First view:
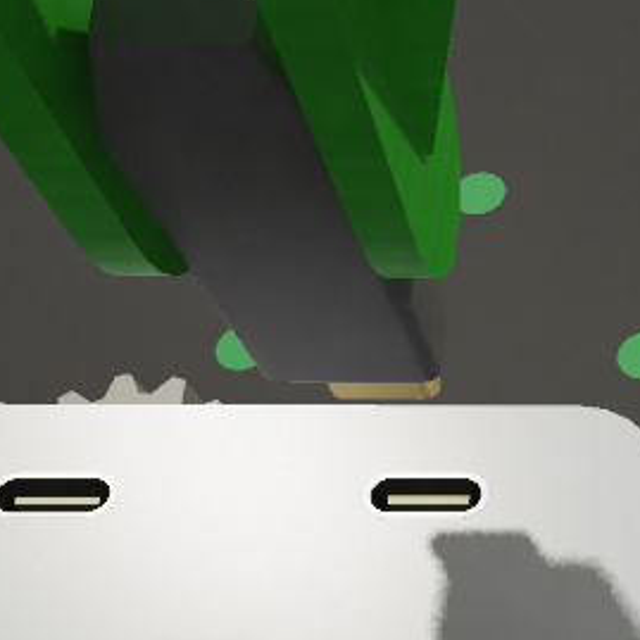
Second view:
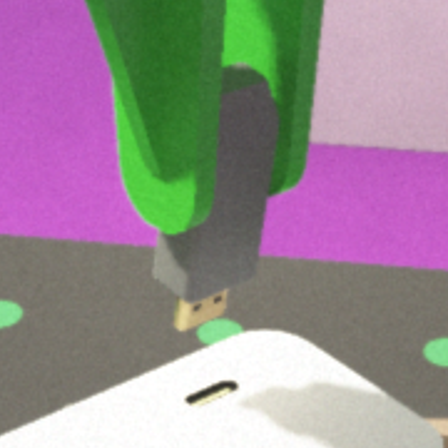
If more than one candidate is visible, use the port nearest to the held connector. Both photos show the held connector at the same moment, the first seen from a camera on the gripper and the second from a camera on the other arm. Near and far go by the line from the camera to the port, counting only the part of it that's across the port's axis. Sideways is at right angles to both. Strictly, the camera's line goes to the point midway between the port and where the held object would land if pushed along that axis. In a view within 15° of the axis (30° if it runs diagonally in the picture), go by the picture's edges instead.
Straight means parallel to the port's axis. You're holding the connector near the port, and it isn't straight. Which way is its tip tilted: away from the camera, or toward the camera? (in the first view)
away

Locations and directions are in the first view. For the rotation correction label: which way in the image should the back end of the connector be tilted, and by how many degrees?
Right, 3°

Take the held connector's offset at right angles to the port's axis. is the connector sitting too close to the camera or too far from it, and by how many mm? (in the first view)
too far from the camera, 3 mm
